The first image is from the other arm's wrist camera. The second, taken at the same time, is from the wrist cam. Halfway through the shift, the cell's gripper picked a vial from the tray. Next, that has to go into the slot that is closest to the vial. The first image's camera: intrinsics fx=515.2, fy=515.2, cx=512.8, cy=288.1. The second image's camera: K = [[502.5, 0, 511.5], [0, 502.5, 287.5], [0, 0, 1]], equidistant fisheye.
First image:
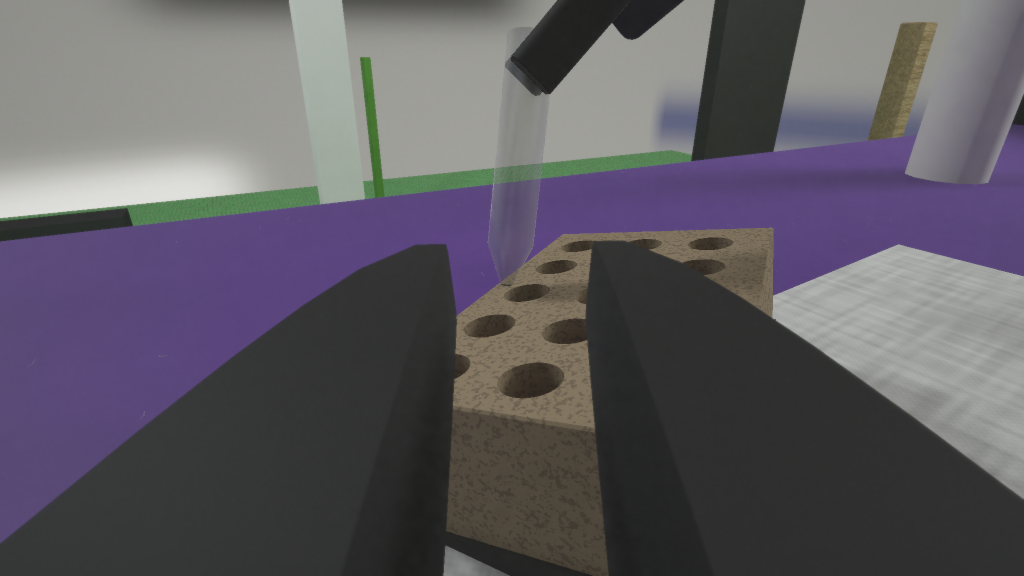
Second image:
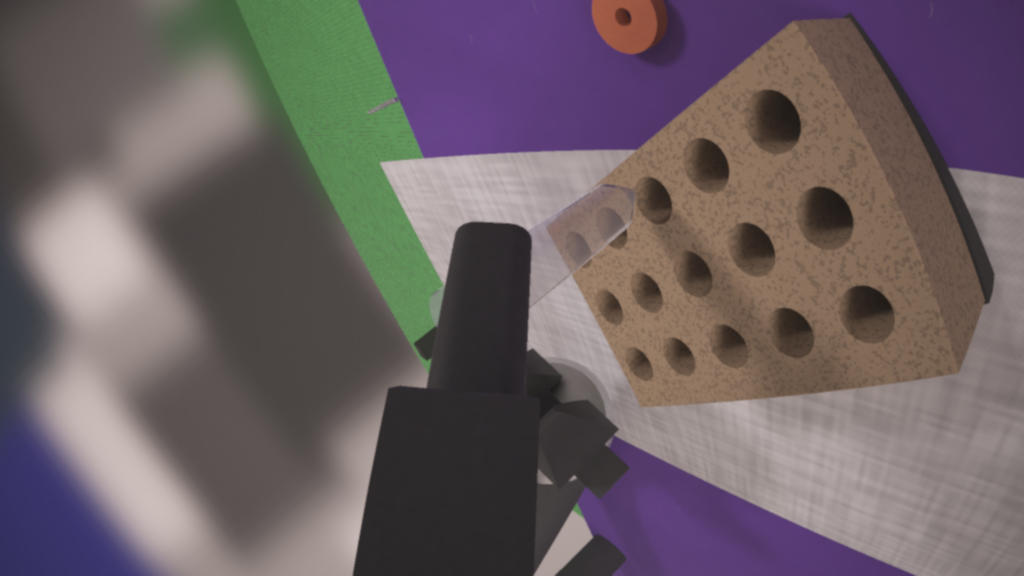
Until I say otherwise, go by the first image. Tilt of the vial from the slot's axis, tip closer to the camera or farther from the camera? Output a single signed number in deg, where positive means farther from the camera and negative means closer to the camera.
-10
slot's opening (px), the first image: (526, 292)
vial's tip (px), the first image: (506, 285)
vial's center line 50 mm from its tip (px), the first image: (522, 121)
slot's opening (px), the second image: (652, 200)
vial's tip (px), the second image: (630, 193)
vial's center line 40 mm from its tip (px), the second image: (555, 248)
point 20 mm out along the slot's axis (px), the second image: (604, 224)
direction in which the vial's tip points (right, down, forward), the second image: [0.61, -0.46, 0.64]
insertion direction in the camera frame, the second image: [0.81, -0.41, 0.41]
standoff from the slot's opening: 3.7 mm
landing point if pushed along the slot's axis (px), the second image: (638, 189)
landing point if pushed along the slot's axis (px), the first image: (508, 295)

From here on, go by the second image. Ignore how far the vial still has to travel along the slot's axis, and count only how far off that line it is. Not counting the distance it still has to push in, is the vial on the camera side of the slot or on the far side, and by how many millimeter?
On the far side, 3.7 mm.
